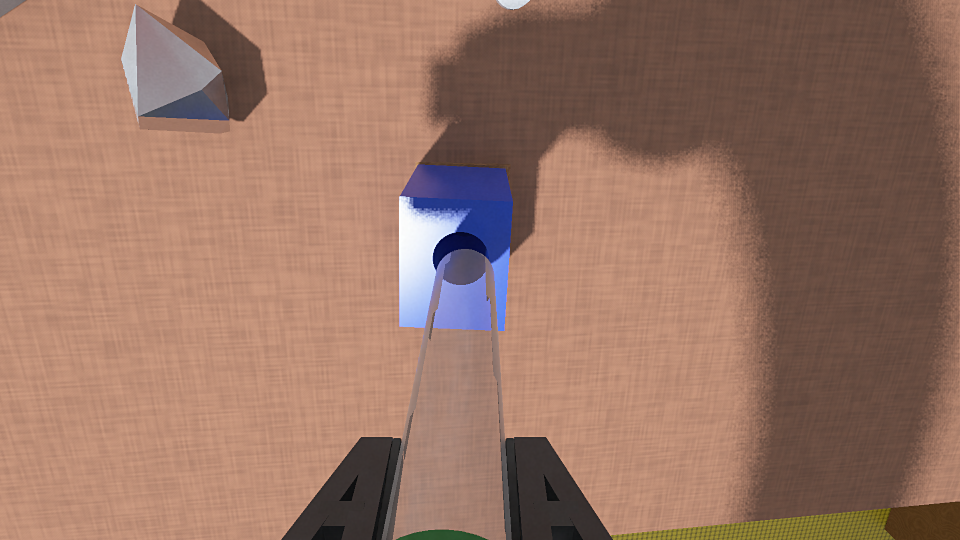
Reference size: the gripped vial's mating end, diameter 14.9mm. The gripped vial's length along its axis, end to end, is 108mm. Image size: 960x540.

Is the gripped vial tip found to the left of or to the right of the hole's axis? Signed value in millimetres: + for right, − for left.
1.6
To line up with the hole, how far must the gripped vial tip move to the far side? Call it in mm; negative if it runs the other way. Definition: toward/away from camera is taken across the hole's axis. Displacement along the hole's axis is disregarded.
1.2
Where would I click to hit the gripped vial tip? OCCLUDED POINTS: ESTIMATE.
[465, 275]
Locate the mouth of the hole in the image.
[460, 259]
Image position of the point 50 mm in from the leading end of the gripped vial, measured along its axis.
[458, 375]
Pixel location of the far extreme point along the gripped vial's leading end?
[463, 299]
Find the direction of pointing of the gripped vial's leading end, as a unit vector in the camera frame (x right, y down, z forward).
[0.00, -0.34, 0.94]
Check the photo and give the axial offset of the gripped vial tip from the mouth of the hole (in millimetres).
16.1 mm
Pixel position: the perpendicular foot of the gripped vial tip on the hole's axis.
[458, 279]
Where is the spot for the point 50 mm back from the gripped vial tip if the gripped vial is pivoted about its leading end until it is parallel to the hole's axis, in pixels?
[458, 375]
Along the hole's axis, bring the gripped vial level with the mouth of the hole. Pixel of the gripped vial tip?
[466, 255]
